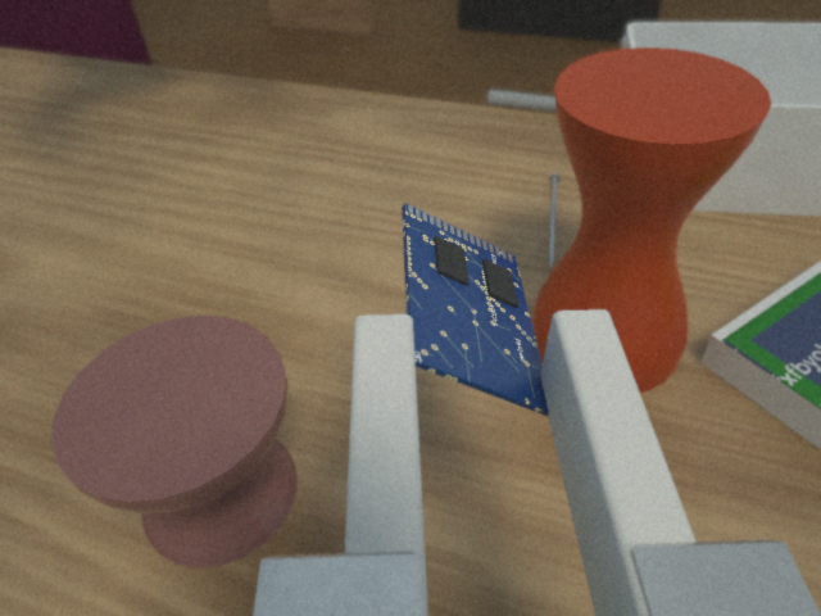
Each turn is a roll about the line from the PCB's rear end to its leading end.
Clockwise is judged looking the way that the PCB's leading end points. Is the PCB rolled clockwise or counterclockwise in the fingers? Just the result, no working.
clockwise
